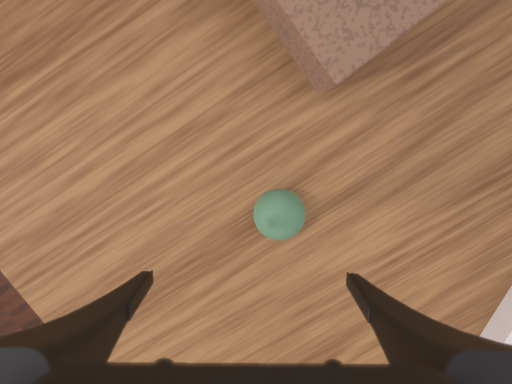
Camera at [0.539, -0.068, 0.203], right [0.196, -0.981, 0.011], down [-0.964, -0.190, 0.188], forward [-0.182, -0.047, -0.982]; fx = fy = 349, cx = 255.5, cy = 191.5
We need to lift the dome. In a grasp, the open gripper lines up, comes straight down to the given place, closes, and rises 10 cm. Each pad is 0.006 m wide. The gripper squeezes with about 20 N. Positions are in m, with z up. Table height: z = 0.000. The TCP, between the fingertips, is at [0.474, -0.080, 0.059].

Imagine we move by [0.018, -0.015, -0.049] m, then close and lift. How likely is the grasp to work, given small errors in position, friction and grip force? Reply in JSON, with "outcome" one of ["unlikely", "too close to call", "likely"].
{"outcome": "too close to call"}

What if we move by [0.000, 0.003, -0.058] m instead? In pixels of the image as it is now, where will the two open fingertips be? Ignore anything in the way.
[175, 234] and [316, 236]

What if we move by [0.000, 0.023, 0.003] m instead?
[98, 269] and [296, 271]

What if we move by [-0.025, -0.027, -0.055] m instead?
[216, 284] and [355, 285]

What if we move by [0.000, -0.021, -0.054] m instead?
[213, 244] and [355, 245]

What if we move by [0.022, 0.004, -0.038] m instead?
[171, 206] and [329, 208]

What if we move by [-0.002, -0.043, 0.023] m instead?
[249, 326] and [469, 328]
